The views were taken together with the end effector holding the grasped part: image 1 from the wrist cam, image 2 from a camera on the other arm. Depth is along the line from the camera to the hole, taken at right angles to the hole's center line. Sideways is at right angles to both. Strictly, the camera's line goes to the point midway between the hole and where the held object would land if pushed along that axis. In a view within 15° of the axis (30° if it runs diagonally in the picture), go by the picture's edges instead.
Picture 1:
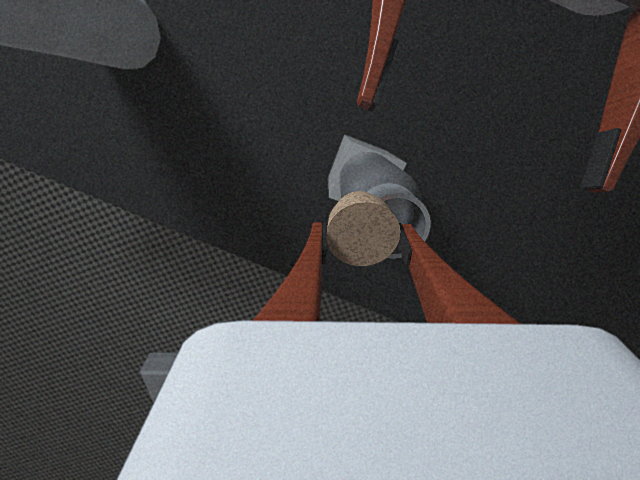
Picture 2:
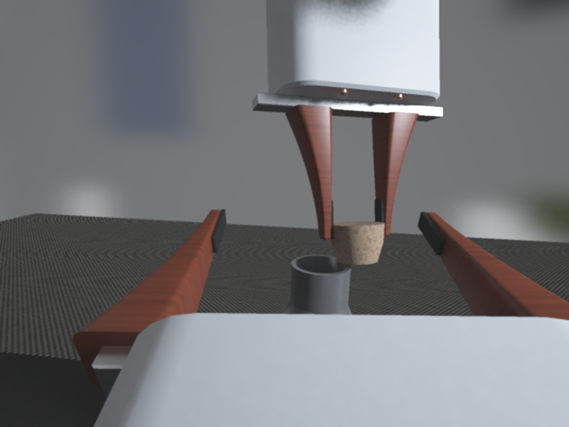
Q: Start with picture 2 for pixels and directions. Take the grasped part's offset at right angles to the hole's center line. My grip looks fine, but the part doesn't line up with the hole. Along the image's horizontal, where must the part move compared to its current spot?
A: To the left of it.

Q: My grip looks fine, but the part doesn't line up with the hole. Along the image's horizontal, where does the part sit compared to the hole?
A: To the right of it.

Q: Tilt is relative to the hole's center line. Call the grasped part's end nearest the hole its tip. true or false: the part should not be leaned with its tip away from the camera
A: false

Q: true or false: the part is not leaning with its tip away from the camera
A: true

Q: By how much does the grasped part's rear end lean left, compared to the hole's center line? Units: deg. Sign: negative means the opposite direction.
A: 5.0

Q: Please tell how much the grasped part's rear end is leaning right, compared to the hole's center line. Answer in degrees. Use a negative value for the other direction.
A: -5.0

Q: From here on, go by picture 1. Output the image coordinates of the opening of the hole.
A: (395, 226)

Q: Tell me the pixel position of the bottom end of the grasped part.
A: (358, 213)

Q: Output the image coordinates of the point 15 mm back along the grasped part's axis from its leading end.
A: (361, 227)

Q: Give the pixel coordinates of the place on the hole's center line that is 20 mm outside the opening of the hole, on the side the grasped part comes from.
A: (404, 241)

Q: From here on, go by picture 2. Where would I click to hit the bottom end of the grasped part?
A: (357, 260)

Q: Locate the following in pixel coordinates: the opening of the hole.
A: (320, 264)

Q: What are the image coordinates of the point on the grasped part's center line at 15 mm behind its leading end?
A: (356, 235)

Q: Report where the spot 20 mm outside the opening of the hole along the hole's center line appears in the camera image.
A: (322, 231)

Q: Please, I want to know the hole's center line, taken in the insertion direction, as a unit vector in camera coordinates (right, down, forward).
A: [-0.03, 0.98, 0.20]

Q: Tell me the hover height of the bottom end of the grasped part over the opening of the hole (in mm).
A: 3.4

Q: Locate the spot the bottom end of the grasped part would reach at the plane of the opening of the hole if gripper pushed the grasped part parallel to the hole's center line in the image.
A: (356, 266)

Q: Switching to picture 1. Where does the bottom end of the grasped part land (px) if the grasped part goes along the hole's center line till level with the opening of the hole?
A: (357, 211)

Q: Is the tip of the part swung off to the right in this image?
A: Yes.

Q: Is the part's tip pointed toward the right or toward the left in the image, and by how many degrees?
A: Toward the right, 3.9°
